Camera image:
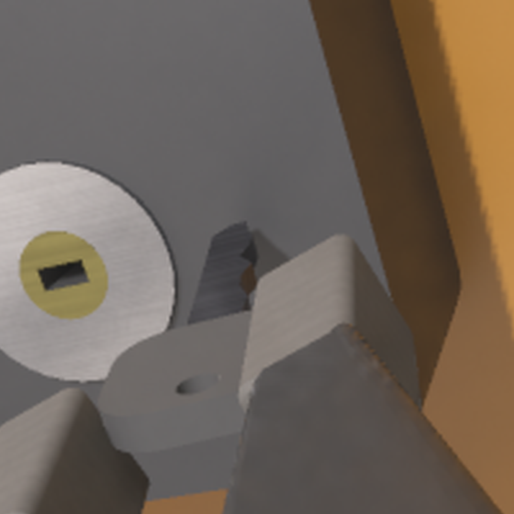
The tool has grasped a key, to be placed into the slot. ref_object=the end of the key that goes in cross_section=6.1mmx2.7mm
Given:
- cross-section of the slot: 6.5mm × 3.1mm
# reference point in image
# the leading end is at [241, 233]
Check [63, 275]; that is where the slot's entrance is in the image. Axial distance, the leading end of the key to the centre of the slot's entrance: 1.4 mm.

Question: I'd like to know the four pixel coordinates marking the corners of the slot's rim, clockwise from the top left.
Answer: [36, 269], [81, 259], [89, 282], [45, 291]

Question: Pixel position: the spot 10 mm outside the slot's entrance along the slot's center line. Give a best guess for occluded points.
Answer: [31, 303]

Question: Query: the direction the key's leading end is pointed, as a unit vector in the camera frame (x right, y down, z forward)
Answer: [0.00, -0.39, 0.92]

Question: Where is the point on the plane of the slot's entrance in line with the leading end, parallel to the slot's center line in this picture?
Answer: [244, 229]

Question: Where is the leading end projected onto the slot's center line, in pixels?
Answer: [58, 279]

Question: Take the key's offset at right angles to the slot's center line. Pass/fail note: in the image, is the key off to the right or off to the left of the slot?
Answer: Off to the right

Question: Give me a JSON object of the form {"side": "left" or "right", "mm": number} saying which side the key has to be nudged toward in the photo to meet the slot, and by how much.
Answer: {"side": "left", "mm": 24.3}

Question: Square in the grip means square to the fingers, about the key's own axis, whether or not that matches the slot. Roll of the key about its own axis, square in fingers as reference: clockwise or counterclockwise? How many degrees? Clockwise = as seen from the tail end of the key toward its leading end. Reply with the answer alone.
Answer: Clockwise, 16 deg

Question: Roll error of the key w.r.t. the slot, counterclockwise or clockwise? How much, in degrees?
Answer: Clockwise, 1 deg

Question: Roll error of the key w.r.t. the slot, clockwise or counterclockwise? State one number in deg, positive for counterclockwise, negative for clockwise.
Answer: -1

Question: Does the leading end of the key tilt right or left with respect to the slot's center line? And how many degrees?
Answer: Left, 11 deg

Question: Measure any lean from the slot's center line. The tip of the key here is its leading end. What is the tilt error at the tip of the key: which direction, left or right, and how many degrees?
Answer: Left, 11°

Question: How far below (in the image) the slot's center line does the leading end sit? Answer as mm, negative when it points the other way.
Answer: -7.8

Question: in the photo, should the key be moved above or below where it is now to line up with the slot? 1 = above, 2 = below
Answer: 2

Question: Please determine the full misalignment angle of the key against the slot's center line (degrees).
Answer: 11 deg

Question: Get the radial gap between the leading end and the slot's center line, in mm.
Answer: 25.5 mm
